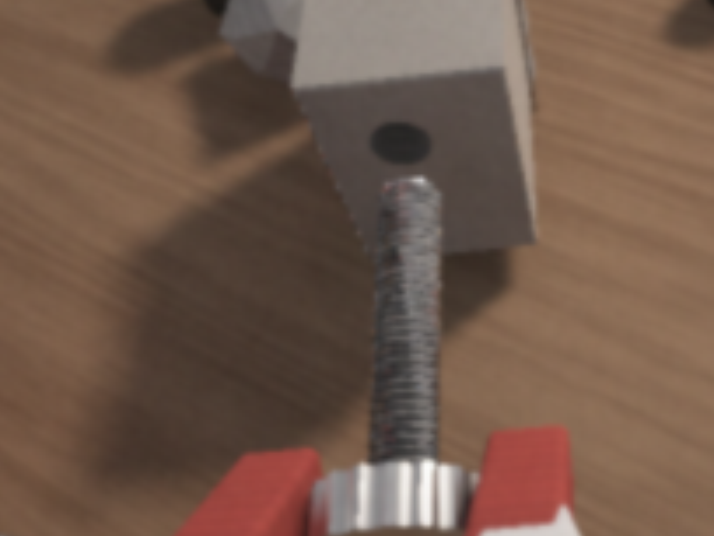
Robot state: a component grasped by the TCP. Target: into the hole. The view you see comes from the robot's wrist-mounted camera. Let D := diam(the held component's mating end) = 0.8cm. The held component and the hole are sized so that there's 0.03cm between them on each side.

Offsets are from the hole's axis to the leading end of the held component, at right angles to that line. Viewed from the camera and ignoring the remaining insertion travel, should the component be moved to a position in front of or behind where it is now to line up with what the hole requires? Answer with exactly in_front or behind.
behind
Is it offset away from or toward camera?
Toward
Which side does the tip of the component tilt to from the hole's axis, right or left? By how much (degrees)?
left, 1°
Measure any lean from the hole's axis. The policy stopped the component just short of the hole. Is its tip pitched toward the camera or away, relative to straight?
Its tip is pitched toward the camera.
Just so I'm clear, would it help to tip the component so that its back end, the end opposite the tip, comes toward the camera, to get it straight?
Yes
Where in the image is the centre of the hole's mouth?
(401, 144)
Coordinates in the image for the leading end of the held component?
(410, 196)
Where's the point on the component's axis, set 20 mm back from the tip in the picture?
(406, 334)
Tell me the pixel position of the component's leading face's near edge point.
(412, 177)
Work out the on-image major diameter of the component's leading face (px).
61 px
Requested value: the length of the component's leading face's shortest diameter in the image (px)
36 px
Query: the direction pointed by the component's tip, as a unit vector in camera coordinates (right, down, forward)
[-0.07, -0.85, 0.52]
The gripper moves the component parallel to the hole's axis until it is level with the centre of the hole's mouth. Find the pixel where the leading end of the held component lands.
(413, 132)
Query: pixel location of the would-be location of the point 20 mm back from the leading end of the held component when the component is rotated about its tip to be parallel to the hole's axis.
(404, 330)
